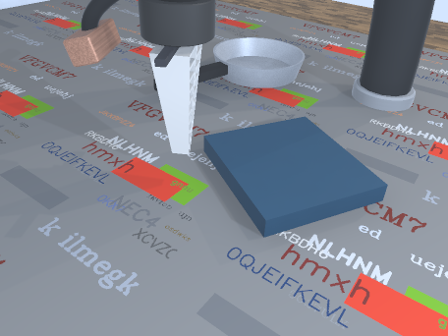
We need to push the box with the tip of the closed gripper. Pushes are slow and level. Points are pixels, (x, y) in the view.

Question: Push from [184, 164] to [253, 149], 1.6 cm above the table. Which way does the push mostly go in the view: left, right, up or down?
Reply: right

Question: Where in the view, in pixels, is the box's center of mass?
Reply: [288, 166]

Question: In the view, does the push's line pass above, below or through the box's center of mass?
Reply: Above it

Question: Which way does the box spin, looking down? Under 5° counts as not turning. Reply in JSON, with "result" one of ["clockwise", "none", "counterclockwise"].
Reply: {"result": "clockwise"}
